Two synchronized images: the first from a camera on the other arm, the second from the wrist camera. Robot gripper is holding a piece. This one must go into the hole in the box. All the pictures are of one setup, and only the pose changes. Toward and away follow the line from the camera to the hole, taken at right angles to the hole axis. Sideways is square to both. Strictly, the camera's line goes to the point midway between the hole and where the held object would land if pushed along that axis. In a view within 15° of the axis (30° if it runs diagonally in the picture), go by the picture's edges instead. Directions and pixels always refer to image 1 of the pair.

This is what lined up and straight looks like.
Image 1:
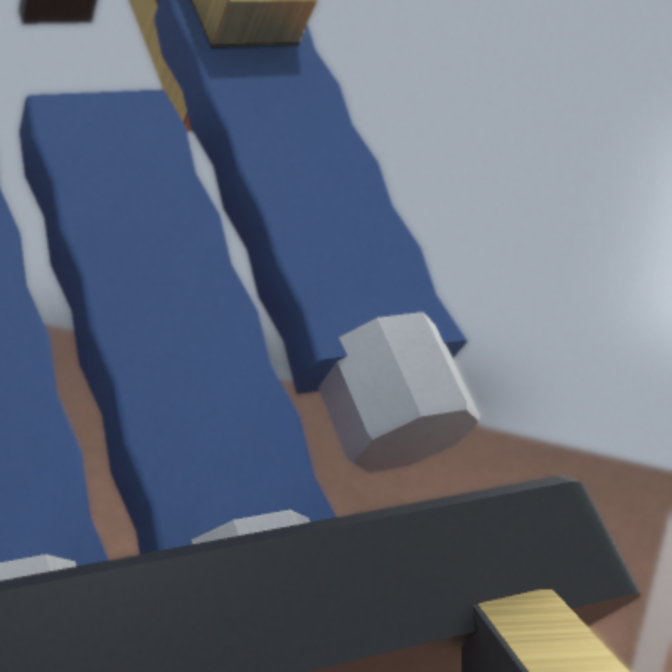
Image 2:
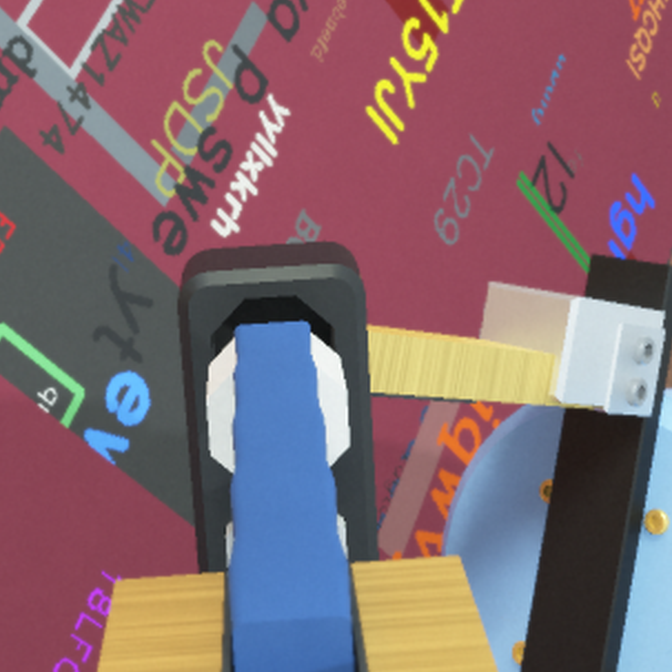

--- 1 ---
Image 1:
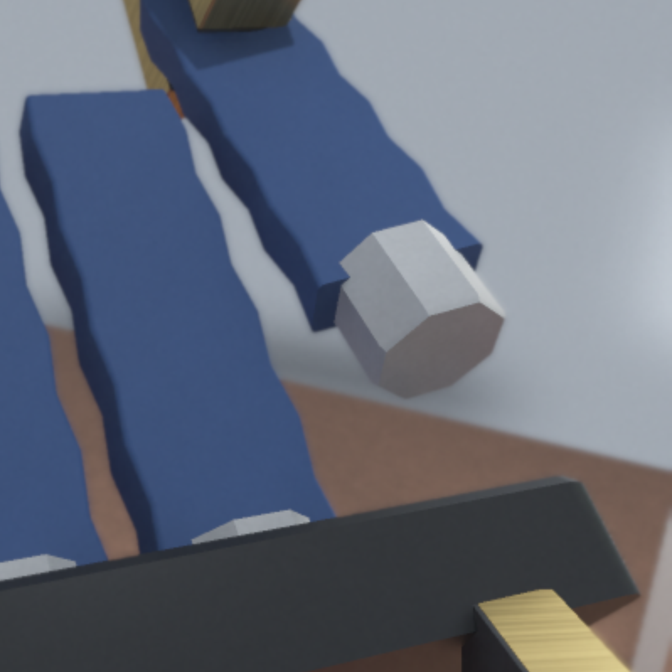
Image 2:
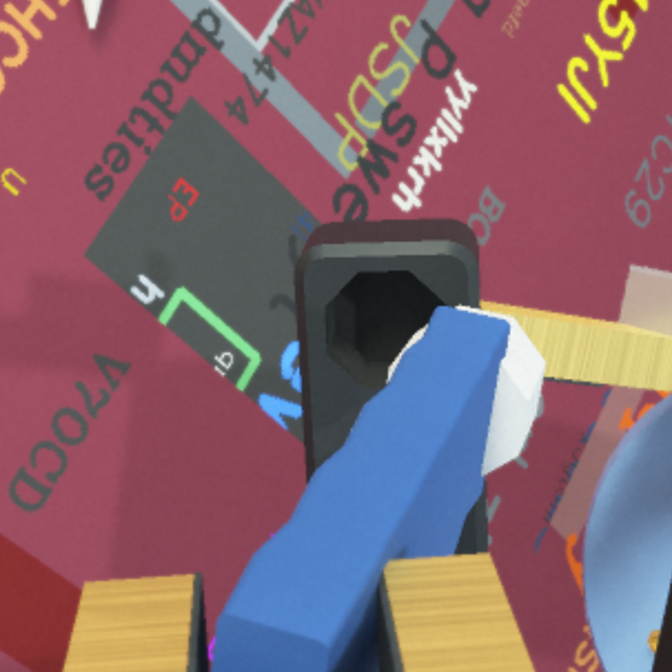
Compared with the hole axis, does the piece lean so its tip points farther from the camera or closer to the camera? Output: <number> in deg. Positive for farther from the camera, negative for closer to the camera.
-9
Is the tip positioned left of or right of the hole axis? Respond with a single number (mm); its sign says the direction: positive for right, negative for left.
7.7
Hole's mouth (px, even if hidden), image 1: [453, 526]
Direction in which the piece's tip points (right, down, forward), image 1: [0.31, 0.72, -0.62]

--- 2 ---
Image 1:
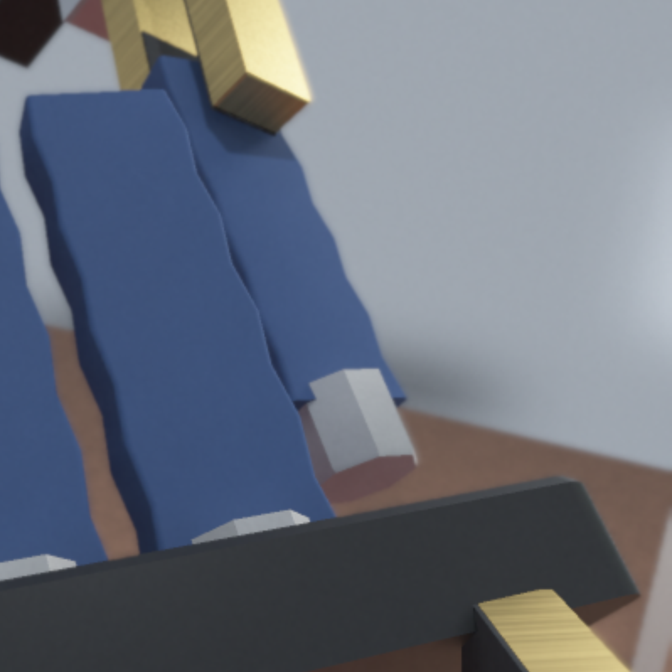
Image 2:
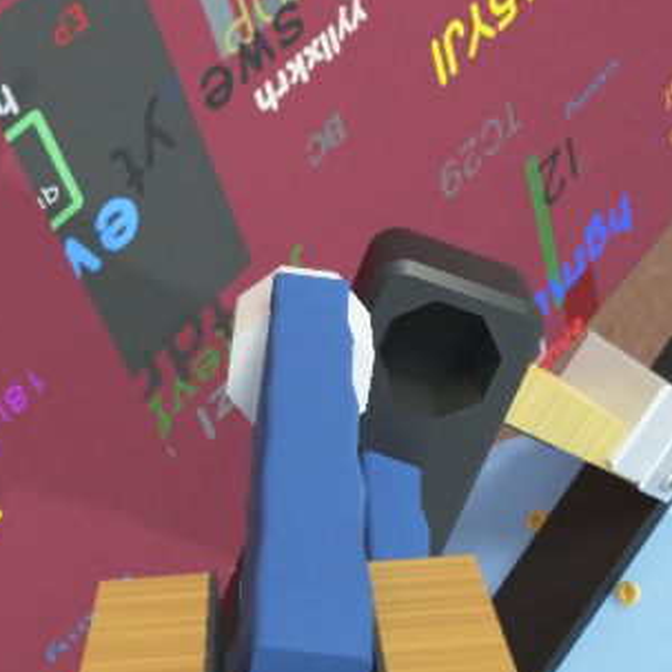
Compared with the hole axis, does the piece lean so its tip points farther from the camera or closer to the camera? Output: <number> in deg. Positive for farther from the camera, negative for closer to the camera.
0
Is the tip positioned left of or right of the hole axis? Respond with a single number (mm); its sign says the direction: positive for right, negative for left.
-8.8
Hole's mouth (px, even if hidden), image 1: [453, 526]
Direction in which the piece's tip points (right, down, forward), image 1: [0.26, 0.84, -0.47]
